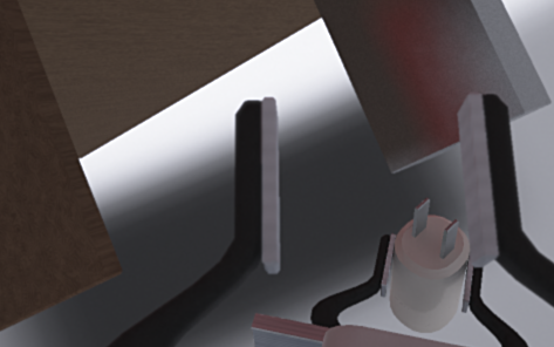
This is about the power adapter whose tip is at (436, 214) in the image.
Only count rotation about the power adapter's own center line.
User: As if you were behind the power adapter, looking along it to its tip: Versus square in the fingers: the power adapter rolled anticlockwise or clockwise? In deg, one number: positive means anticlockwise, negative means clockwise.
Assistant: +32
